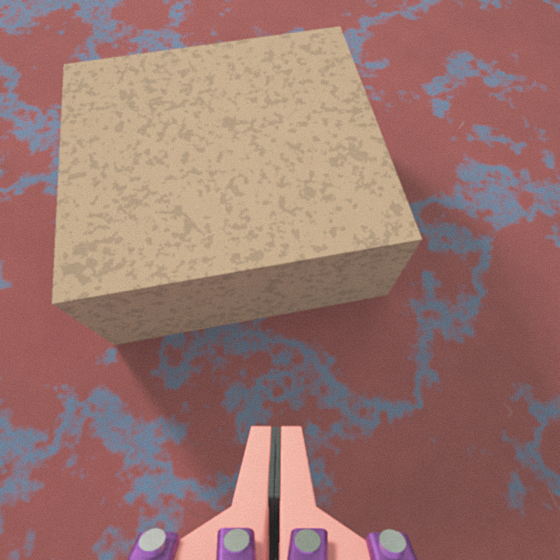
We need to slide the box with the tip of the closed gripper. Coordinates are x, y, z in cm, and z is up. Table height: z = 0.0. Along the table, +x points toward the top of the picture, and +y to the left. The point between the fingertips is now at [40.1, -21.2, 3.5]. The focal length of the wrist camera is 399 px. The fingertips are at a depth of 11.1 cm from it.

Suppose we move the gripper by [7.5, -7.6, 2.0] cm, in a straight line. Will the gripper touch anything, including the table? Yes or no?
No
